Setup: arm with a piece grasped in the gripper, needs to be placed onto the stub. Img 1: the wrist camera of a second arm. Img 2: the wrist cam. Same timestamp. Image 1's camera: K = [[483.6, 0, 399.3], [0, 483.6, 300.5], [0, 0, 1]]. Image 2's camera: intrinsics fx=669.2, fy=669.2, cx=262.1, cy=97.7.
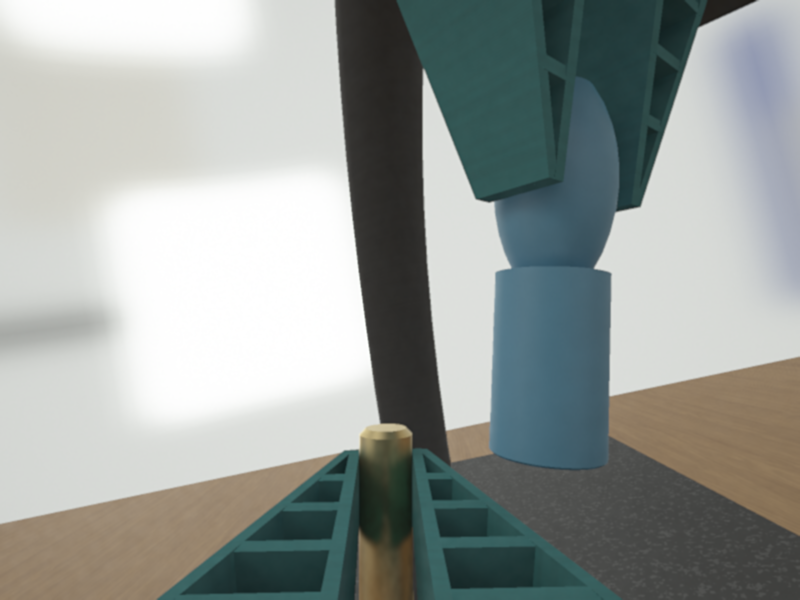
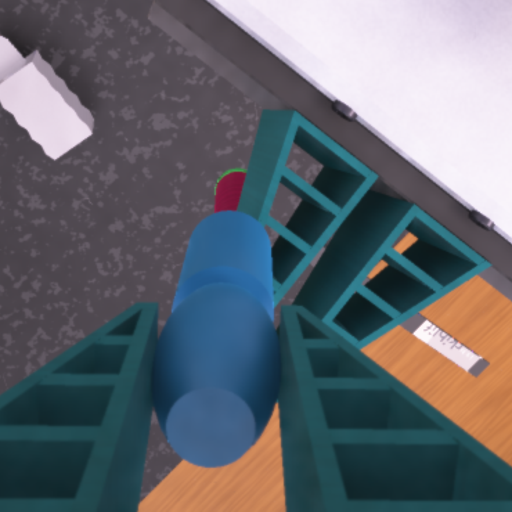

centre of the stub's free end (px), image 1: (385, 427)
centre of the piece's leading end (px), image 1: (546, 454)
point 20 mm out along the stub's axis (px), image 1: (385, 306)
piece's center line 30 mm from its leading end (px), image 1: (553, 214)
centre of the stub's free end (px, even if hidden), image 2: (242, 398)
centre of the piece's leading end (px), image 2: (229, 249)
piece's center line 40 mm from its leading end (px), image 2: (214, 393)
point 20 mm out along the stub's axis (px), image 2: (244, 485)
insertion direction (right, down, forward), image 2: [-0.04, -0.21, 0.98]
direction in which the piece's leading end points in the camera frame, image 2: [-0.01, -0.17, 0.98]
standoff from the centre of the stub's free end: 0.5 mm
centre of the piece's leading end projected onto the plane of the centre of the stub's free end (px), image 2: (229, 248)
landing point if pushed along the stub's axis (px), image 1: (546, 458)

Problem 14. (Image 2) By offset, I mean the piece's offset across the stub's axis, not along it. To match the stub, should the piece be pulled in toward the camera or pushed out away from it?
Pushed out

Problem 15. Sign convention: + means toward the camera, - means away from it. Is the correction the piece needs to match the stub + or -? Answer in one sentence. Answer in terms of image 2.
The correction is -.

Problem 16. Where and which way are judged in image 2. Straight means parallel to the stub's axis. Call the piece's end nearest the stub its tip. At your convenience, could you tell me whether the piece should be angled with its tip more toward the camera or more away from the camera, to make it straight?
Toward

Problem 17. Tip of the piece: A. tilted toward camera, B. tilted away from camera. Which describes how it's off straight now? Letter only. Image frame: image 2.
B

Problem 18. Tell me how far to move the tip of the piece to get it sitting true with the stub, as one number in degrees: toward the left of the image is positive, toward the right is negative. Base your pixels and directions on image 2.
2°

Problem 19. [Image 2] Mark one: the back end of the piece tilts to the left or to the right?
left
